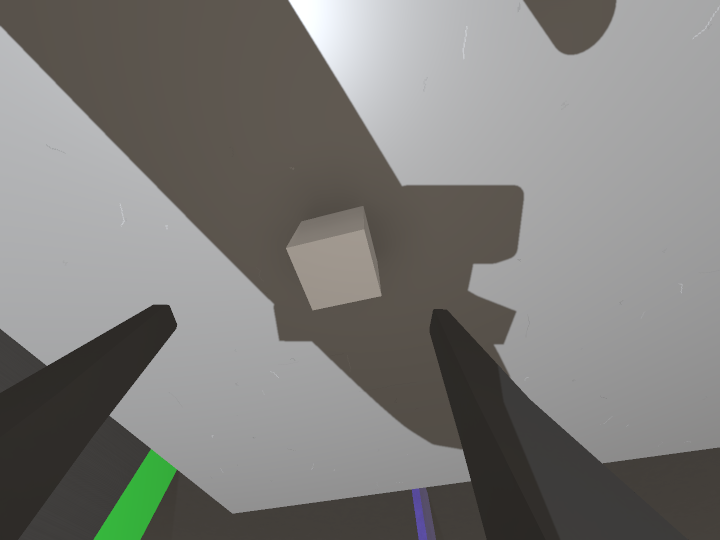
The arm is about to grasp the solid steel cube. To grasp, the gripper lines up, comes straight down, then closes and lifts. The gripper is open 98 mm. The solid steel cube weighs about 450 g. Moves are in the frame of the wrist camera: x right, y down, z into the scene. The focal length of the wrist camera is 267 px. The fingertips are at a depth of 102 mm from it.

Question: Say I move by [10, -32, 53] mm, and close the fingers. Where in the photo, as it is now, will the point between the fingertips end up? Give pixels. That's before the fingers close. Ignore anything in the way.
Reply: [339, 245]

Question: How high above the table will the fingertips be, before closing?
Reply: 13 mm

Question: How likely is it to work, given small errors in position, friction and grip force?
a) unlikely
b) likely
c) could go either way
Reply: b
